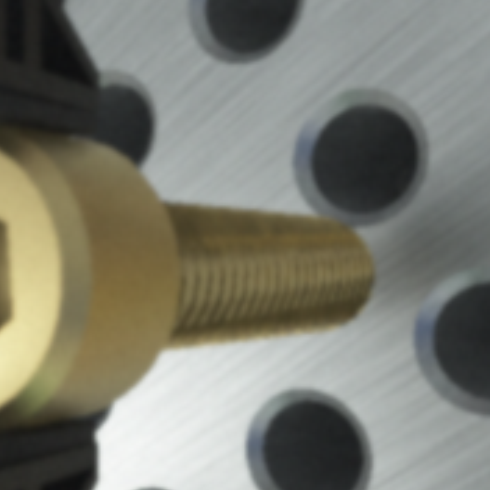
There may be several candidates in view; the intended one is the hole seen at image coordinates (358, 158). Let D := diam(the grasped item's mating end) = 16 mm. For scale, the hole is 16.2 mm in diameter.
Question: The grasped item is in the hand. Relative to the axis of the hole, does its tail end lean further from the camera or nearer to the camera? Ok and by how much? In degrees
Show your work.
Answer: If it were straight, the grasped item would be seen about 22° from end-on
It's seen about 22° from end-on
Its tail end leans 22 - 22 = 0°
Answer: 0 degrees
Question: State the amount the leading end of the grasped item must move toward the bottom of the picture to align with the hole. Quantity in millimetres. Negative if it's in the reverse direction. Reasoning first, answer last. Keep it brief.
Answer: Tip at (321, 274), hole at (358, 158)
Gap along the axis ≈ 12.4 mm
Pushed straight in, it lands at (354, 274)
Its miss has a component of 116.3 px toward the bottom of the picture
Scale that way ≈ 6.91 px/mm
Offset = 116.3 / 6.91 = 16.8 mm
Answer: -16.8
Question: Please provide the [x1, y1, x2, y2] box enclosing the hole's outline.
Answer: [305, 102, 414, 213]
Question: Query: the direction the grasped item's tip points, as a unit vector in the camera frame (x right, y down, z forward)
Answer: [0.60, -0.01, 0.80]
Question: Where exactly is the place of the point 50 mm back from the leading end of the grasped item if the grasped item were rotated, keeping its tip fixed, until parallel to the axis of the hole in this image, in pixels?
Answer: (119, 274)
